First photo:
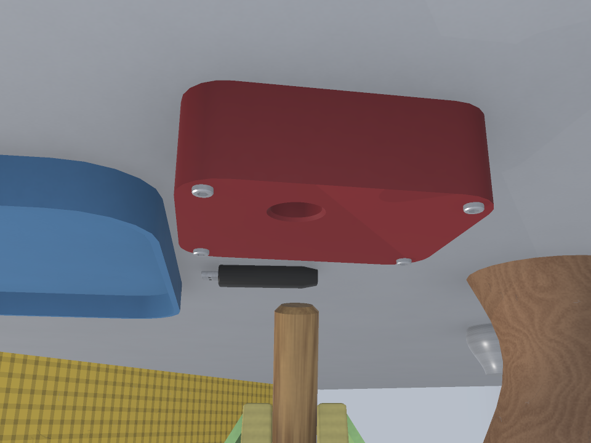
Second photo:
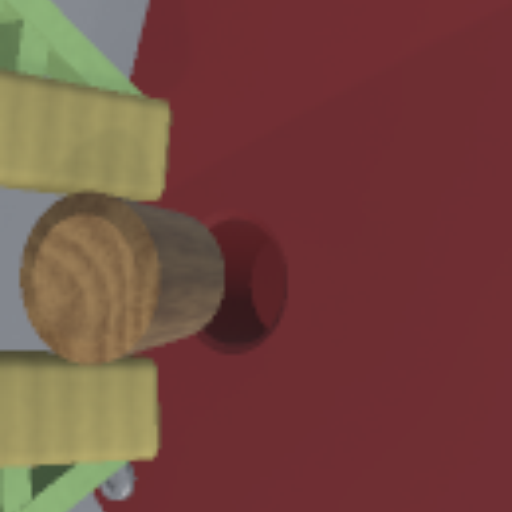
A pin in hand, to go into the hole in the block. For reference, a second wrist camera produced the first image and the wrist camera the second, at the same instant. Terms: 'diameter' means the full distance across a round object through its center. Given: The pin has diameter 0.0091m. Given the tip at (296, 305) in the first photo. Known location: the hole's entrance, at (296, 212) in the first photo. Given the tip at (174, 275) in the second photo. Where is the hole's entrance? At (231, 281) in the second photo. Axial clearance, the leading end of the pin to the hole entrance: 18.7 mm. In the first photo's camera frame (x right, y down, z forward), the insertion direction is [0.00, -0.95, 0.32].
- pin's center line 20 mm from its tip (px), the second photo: (128, 276)
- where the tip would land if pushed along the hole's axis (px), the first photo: (297, 218)
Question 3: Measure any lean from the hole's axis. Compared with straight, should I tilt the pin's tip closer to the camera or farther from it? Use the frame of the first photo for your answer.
Farther from the camera.
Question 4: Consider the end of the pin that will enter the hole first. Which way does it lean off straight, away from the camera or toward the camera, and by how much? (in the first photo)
Toward the camera, 19°
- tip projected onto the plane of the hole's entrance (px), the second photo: (265, 280)
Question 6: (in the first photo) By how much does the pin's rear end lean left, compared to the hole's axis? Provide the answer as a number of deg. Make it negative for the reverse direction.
1
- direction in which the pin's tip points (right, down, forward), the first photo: [0.02, -1.00, -0.01]
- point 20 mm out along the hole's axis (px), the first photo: (295, 308)
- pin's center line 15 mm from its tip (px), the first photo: (295, 378)
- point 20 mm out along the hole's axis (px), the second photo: (129, 276)
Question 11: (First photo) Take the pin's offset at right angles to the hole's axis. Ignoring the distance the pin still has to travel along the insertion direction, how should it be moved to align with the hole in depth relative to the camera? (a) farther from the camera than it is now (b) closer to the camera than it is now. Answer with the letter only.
b
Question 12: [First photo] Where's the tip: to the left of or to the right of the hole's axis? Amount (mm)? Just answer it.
0.3 mm right
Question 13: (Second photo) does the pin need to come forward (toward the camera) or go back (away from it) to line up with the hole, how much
back, 3.8 mm
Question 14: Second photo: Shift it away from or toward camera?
Away
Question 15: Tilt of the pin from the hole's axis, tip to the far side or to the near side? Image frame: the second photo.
far side
